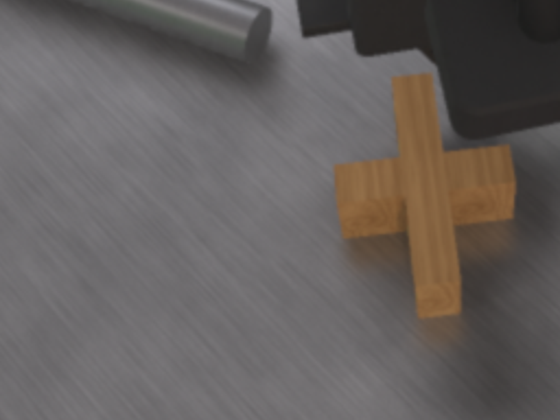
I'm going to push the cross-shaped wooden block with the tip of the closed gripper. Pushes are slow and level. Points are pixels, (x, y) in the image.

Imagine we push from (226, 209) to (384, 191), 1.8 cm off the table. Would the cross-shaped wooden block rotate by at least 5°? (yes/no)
no
